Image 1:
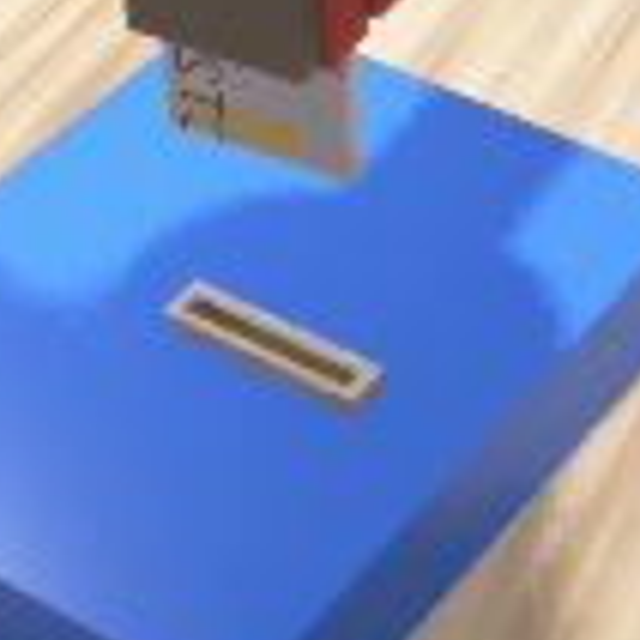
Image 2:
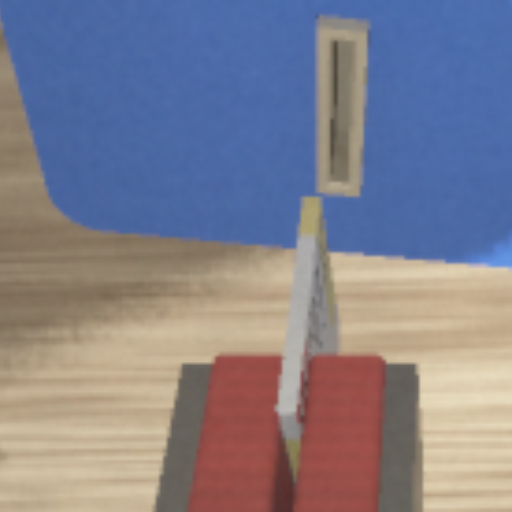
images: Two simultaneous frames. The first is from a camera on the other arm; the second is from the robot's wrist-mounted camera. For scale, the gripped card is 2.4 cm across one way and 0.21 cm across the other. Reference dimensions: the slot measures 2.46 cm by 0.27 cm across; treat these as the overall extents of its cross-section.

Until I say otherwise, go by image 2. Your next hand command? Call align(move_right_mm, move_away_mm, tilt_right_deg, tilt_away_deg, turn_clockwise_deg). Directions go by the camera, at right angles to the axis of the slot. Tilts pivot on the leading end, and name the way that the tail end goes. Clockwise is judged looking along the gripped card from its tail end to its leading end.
align(0.0, -0.1, -1, 0, 7)

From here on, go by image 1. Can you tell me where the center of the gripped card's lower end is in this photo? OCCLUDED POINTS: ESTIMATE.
(261,149)

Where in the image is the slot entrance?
(272,339)

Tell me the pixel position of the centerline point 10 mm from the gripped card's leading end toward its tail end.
(258,79)

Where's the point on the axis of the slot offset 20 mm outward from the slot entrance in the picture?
(264,213)

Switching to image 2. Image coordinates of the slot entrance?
(340,119)

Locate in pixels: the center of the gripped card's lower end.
(323,267)

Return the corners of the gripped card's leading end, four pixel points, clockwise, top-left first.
(303,196), (320,196), (340,329), (325,329)

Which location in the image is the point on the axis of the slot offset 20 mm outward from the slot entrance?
(329,215)

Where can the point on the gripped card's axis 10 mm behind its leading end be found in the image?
(317,326)

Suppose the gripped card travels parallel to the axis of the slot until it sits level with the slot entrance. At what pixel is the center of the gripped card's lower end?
(340,119)

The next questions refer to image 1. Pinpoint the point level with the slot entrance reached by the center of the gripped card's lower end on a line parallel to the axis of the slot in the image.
(272,339)

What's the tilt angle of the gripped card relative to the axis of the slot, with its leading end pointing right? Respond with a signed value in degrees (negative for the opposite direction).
-1

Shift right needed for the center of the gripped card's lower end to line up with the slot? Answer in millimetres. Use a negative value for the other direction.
-0.1
